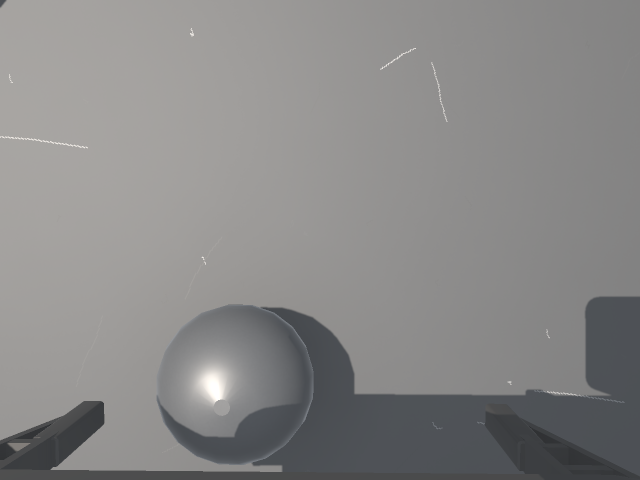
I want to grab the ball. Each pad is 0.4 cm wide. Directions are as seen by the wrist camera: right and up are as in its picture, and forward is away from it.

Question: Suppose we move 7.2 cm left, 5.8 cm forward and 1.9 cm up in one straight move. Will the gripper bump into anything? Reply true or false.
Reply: true
